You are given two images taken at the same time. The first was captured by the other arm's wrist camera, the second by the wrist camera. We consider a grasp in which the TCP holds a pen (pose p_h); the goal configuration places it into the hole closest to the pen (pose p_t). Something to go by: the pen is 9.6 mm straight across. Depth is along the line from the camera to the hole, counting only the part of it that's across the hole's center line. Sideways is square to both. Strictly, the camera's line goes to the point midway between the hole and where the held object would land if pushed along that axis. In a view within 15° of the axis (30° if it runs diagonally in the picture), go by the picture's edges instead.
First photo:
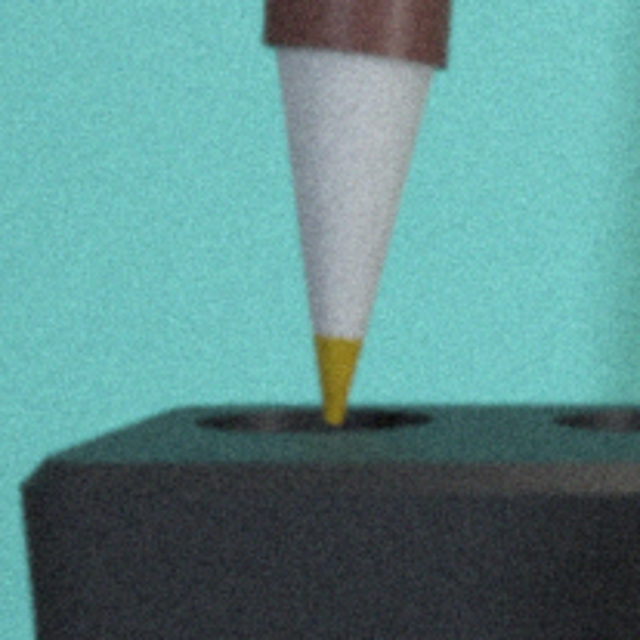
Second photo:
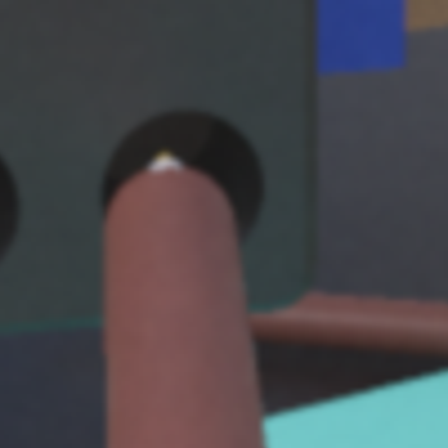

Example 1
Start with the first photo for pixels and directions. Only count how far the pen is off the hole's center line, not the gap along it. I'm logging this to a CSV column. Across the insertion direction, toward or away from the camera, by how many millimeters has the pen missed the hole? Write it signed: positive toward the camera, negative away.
3.0
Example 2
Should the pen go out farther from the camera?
Yes
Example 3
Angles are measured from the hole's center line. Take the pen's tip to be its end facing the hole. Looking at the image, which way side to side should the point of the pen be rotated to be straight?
Right
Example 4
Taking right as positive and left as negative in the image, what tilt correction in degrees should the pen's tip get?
6°
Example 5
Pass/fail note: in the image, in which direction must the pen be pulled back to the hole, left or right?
Left
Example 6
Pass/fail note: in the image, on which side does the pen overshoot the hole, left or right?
Right
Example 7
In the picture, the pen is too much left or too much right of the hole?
Too much right
